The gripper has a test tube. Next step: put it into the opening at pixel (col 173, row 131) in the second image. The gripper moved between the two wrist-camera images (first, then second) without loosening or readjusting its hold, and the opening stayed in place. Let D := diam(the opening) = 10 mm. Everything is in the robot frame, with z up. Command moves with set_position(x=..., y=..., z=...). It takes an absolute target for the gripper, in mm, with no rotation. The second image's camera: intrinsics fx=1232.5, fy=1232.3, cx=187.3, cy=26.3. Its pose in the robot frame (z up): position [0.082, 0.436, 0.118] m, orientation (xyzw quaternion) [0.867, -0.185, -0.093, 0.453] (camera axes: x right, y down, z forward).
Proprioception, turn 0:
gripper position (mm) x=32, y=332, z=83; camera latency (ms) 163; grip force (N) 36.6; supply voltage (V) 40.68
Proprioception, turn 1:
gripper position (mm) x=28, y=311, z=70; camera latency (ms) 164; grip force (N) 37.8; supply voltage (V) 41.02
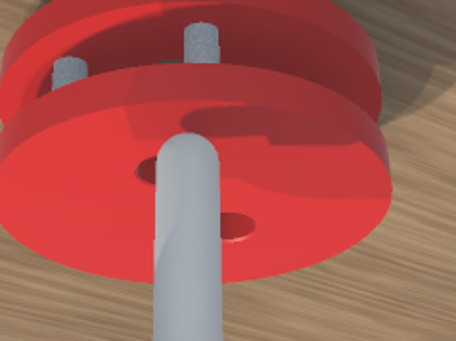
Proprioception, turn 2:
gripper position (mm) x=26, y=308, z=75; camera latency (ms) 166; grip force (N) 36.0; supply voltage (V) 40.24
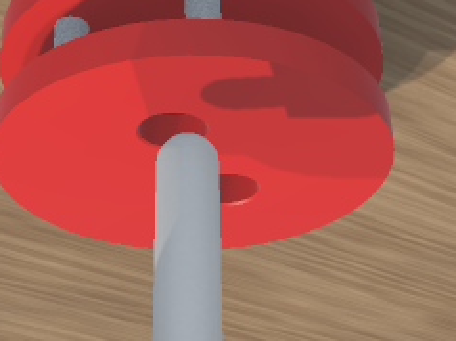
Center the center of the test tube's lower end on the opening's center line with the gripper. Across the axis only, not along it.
set_position(x=20, y=299, z=75)

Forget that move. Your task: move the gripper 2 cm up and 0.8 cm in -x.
set_position(x=18, y=308, z=95)

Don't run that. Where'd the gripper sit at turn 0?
x=32, y=332, z=83
